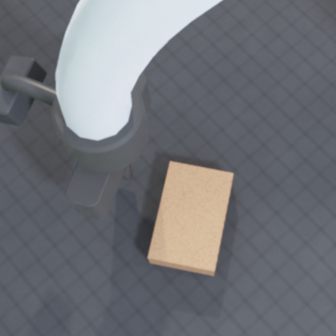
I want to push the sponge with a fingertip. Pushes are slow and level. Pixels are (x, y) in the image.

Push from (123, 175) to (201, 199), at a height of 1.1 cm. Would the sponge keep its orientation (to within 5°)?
No.
